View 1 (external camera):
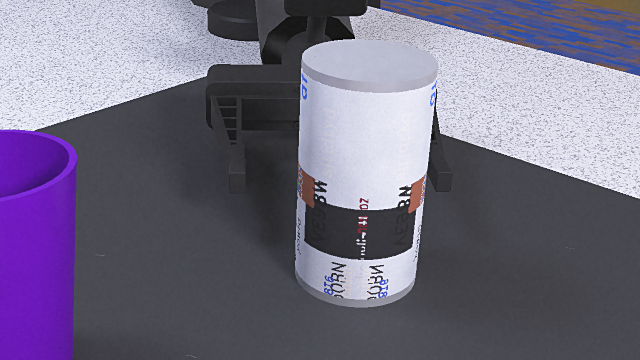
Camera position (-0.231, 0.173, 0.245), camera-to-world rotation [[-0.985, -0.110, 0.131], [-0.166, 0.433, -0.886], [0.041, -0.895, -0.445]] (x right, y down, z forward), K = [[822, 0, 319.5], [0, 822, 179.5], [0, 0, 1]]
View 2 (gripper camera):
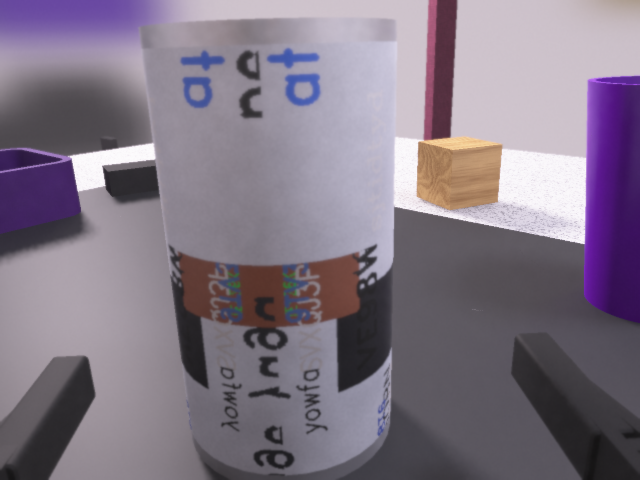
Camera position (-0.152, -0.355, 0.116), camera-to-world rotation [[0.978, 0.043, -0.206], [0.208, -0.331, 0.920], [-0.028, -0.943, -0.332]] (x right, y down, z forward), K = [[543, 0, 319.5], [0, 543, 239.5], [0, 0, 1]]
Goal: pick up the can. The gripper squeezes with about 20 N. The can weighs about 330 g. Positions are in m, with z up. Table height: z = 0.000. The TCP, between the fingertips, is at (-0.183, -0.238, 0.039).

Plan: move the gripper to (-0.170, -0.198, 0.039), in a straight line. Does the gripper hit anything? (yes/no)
yes
